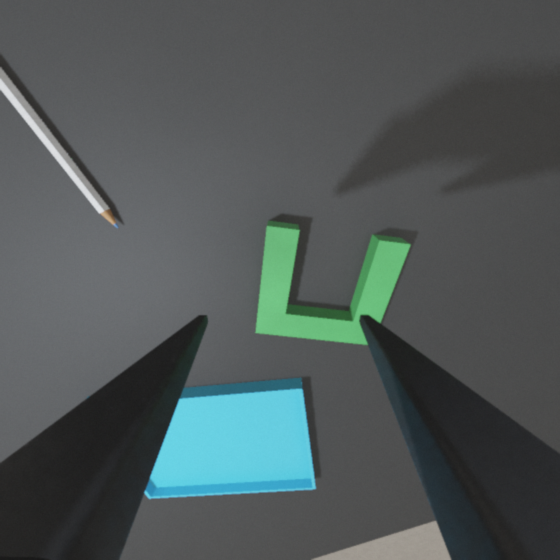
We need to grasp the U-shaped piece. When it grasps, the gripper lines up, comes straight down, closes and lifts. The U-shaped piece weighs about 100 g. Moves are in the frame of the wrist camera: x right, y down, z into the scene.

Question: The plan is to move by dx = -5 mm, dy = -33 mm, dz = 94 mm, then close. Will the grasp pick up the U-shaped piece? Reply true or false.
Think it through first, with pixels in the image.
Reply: Open fingertips: (235, 260) and (317, 260)
Their height above the table: 12 mm
Way in: clear.
The fingers overlap it by 5 mm from their tips.
Width at the pads: 25 mm
Once gripped, the pads press on it about 5° from head-on.
Weight: about 100 g
Center of mass: (322, 296), 55 mm horizontally from the middle of where it's gripped
The pads can hold that.
Answer: true
